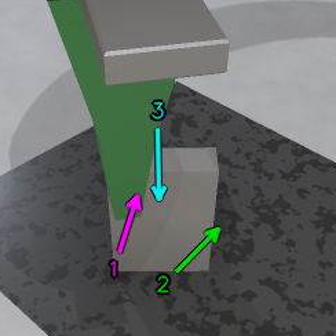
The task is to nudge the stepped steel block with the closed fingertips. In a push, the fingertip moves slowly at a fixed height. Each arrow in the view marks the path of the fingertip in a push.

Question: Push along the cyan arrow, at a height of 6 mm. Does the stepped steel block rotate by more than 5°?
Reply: No

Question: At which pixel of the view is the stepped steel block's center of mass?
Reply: [160, 208]

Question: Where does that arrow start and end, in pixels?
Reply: From [157, 129] to [159, 198]
